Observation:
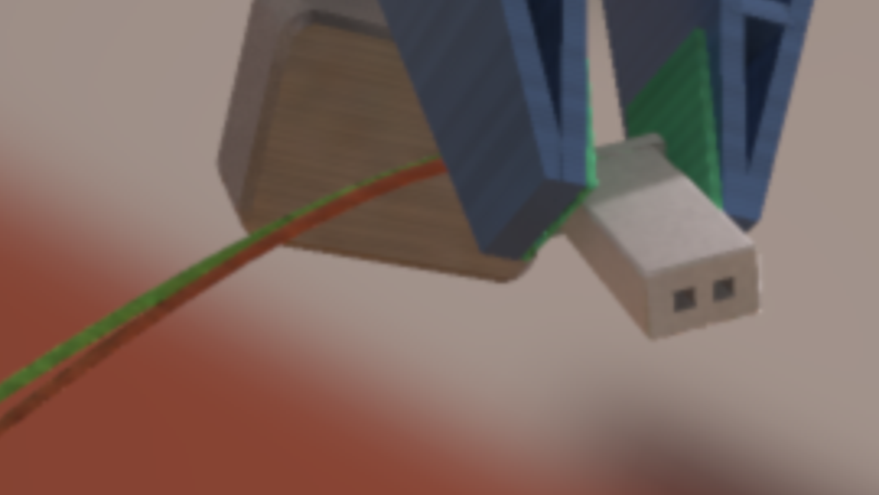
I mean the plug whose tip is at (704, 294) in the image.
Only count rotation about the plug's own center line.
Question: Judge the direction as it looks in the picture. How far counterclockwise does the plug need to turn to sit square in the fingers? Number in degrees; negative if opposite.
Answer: -25

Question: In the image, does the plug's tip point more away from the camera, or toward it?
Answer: toward
